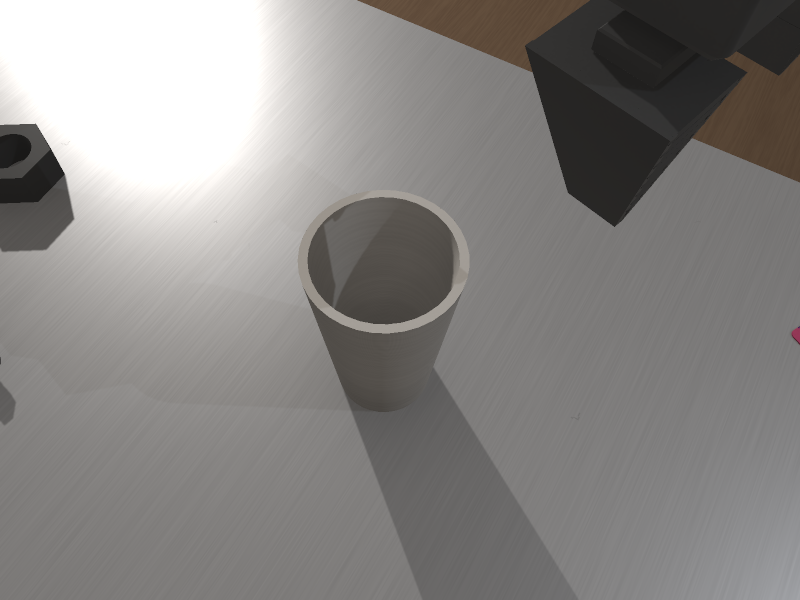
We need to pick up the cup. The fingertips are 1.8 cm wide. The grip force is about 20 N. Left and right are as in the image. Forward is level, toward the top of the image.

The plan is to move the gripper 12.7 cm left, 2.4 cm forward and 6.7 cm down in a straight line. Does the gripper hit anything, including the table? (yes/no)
yes
